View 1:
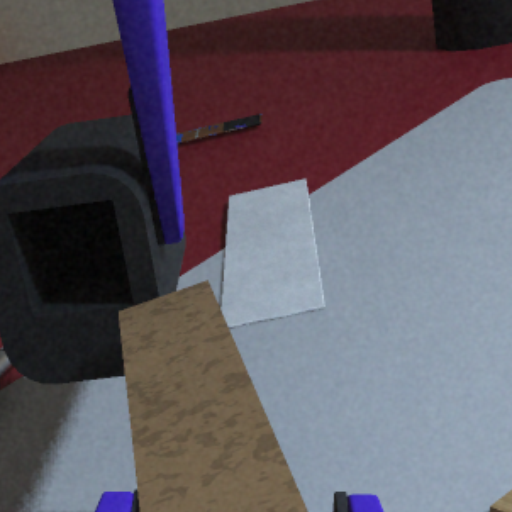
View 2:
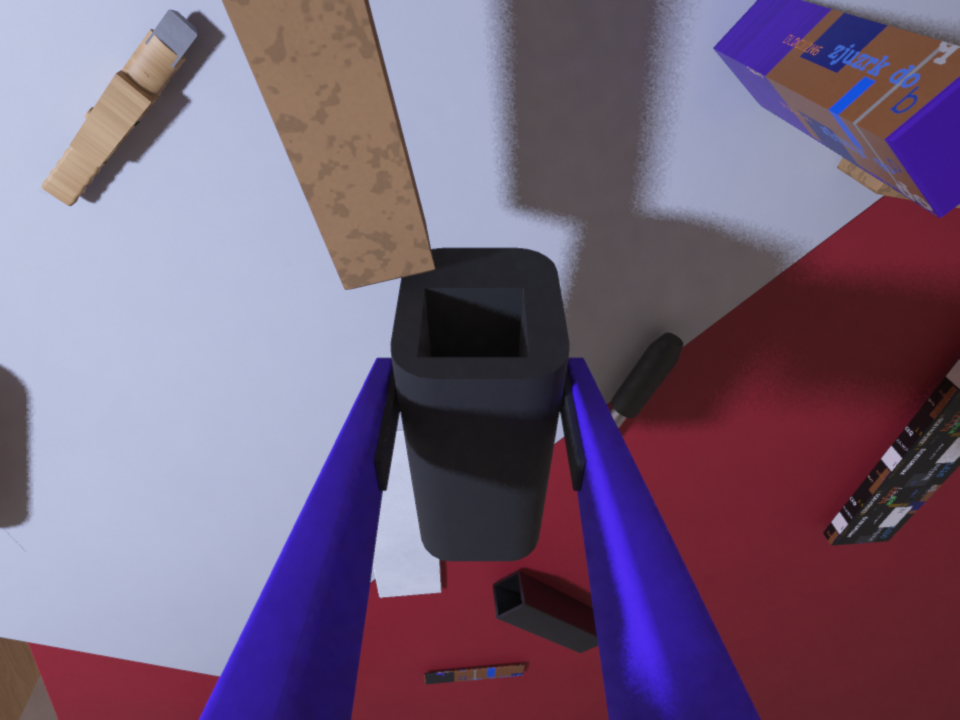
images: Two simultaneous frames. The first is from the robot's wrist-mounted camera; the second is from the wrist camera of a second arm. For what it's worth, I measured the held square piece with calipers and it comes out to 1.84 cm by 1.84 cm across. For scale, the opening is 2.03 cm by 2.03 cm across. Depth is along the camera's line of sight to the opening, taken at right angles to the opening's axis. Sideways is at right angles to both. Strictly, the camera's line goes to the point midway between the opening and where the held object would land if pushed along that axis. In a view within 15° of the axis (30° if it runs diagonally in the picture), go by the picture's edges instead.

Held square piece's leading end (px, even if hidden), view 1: (178, 337)
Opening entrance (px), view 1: (71, 260)
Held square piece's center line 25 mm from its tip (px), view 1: (191, 383)
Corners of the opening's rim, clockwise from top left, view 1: (6, 213), (112, 199), (133, 304), (33, 317)
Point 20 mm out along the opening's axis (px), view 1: (53, 292)
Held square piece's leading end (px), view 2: (388, 257)
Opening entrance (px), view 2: (473, 320)
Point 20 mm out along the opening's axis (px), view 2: (472, 230)
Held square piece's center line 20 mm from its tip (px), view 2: (359, 168)
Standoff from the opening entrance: 3 mm
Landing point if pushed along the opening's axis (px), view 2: (390, 267)
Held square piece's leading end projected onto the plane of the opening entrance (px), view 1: (179, 332)
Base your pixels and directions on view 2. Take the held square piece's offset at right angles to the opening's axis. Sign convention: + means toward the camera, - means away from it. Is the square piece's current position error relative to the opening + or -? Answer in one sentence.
The error is -.
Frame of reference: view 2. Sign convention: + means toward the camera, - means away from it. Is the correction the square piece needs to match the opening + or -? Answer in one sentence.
The correction is +.
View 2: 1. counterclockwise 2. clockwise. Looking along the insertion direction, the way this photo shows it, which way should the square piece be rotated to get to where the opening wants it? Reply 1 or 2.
2
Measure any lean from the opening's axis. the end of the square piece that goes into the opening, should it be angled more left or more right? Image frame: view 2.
left
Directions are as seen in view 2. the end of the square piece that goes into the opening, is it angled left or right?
right
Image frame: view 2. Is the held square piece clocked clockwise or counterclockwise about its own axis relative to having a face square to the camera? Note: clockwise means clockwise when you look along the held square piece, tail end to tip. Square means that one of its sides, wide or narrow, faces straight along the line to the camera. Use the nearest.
Clockwise
